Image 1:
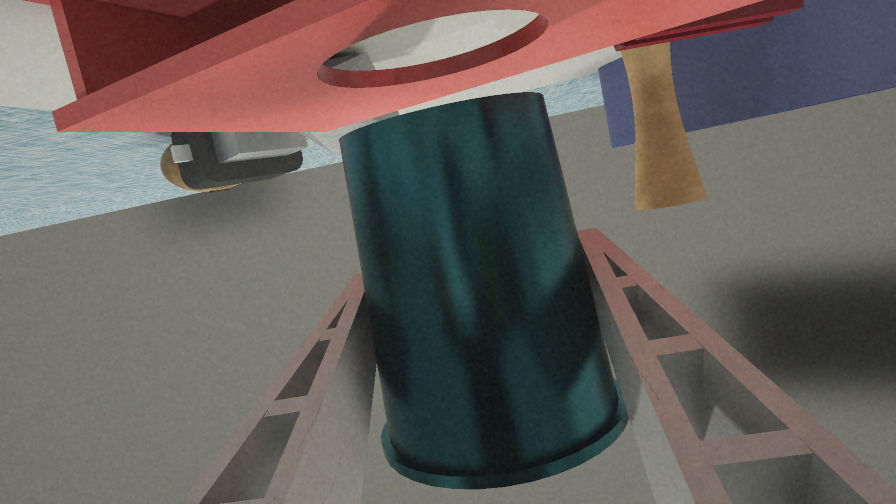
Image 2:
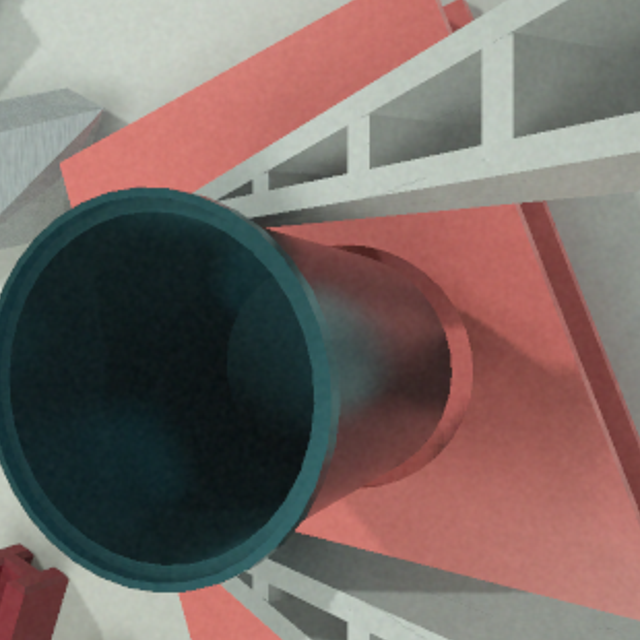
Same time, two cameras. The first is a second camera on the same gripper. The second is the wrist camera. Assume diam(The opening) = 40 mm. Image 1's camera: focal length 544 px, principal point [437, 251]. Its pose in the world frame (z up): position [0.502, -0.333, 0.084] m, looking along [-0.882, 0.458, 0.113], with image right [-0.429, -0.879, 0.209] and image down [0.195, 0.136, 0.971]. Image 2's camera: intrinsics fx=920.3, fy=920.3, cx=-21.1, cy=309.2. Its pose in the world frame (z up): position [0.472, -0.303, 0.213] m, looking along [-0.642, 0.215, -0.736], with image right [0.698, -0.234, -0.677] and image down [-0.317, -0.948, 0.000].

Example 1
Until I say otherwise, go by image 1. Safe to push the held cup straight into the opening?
Not yet. Shift the held cup 2.7 mm away from the camera. Then guide it straight in.
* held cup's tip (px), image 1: [440, 120]
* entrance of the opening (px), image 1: [432, 55]
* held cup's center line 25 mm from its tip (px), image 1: [470, 262]
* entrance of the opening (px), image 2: [339, 366]
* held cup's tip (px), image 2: [328, 366]
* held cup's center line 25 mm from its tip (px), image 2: [253, 374]
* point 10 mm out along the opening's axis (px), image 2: [314, 369]
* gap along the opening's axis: 11.4 mm
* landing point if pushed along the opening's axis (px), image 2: [356, 362]
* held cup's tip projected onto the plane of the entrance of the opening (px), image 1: [426, 52]
